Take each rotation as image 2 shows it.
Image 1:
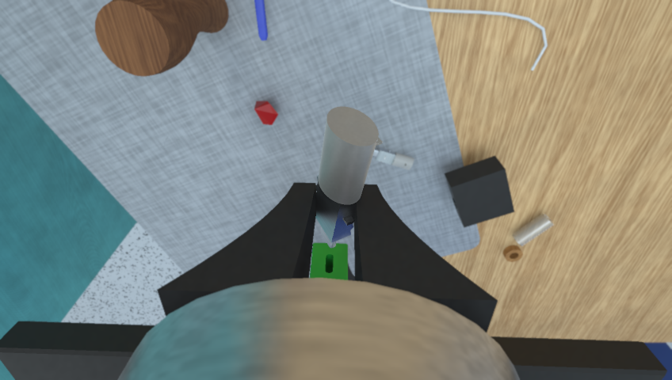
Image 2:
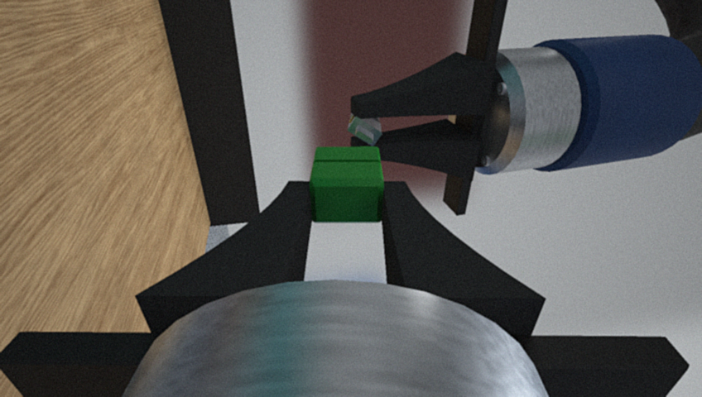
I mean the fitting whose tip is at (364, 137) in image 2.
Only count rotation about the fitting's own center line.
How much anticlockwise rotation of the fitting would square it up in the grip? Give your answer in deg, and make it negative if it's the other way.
31
